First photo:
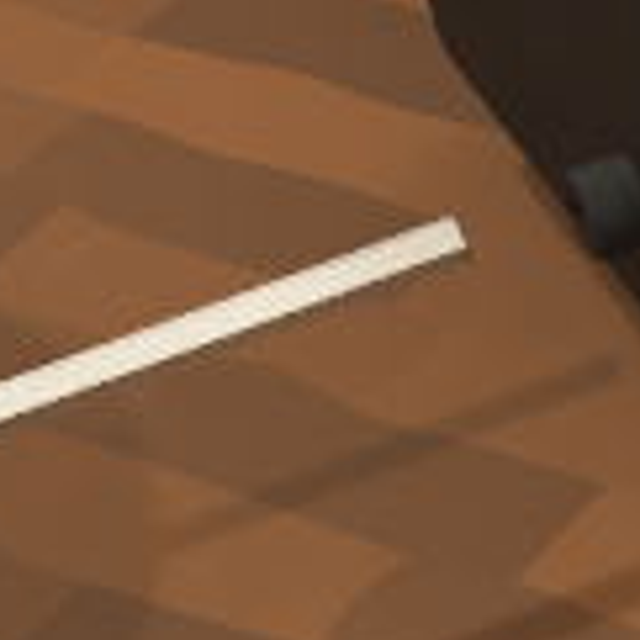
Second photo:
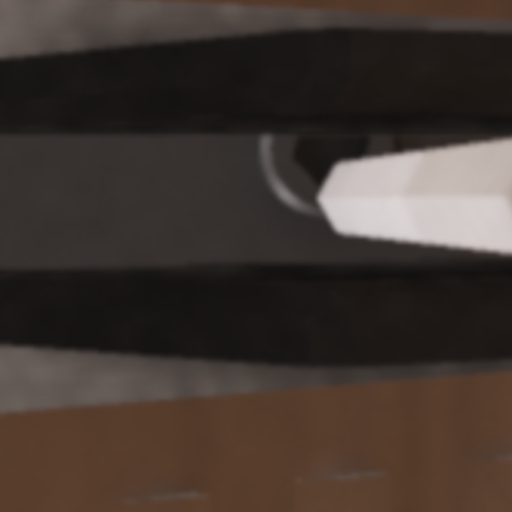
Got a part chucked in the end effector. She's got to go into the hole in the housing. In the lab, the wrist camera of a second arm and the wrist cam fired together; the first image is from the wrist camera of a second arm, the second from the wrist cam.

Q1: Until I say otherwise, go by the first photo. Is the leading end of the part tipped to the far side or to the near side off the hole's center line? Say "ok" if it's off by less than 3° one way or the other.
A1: ok

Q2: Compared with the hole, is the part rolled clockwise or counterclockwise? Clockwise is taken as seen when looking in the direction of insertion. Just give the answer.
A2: Clockwise

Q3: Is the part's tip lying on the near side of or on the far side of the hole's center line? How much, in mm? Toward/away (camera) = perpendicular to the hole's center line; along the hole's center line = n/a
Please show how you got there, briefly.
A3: Leading end at (461, 239), hole at (579, 218)
Gap along the axis ≈ 7.4 mm
Pushed straight in, it lands at (566, 200)
Its miss has a component of 5.7 px to the far side
Scale that way ≈ 3.26 px/mm
Offset = 5.7 / 3.26 = 1.7 mm
Final answer: Far side, 1.7 mm

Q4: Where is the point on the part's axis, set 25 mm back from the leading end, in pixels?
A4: (92, 376)

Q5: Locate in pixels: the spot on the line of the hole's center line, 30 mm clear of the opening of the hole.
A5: (138, 382)

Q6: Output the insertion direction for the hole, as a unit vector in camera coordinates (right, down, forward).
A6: [0.87, -0.36, 0.34]

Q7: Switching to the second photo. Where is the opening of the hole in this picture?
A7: (332, 148)

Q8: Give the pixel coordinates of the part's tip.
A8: (356, 197)

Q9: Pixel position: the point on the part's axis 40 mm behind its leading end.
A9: (479, 196)

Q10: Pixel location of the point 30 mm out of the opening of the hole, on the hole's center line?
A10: (405, 139)

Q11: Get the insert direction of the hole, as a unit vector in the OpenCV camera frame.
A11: [-0.14, -0.01, 0.99]

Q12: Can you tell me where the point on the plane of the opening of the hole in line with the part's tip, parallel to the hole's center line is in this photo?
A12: (341, 196)

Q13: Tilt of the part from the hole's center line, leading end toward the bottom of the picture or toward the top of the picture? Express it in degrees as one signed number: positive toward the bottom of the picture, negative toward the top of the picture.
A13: 0
